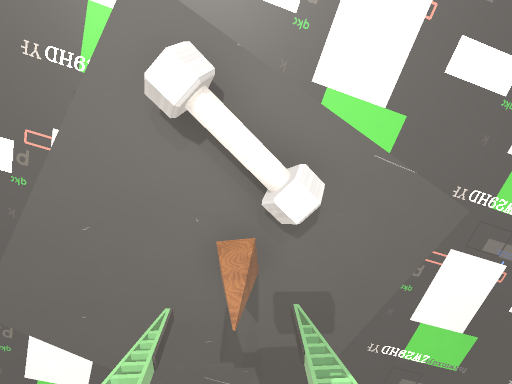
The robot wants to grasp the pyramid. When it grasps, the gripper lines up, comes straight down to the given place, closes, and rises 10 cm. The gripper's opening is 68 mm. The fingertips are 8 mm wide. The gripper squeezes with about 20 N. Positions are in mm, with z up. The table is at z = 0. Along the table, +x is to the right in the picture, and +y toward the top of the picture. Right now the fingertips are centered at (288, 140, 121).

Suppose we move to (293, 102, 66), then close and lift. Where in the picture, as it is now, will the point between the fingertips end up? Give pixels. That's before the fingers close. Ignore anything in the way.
(242, 301)

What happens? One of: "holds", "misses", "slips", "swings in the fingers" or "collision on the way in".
holds

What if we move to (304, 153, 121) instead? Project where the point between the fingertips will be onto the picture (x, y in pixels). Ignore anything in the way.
(260, 291)

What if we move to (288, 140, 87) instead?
(234, 277)

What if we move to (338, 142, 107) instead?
(311, 291)
